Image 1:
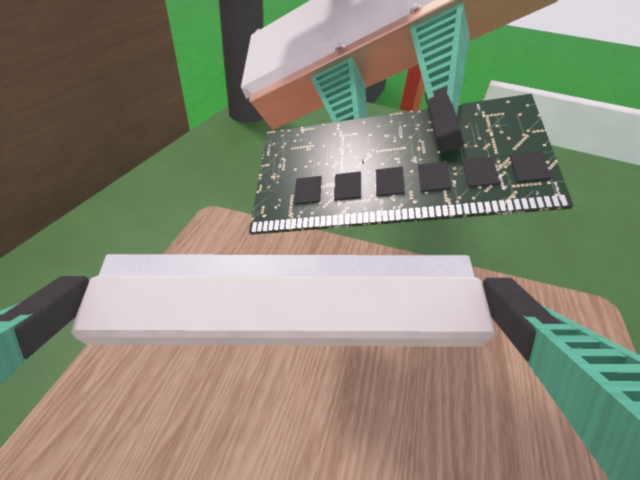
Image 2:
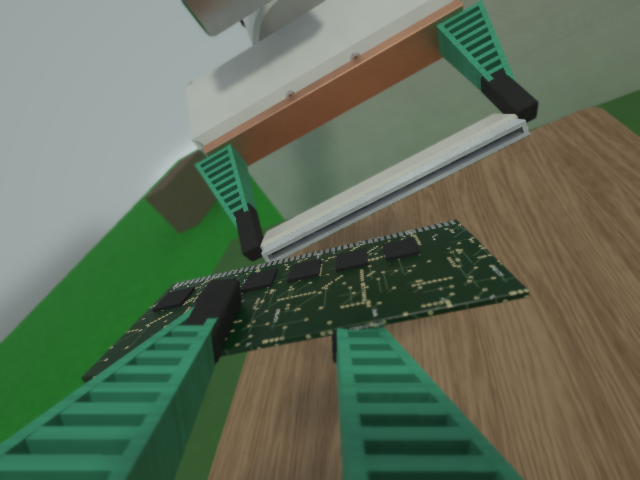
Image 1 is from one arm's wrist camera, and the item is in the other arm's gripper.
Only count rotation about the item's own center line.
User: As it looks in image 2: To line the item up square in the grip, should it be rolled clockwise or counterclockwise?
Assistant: clockwise

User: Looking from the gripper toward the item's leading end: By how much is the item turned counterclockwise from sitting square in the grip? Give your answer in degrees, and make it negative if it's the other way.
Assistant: +15
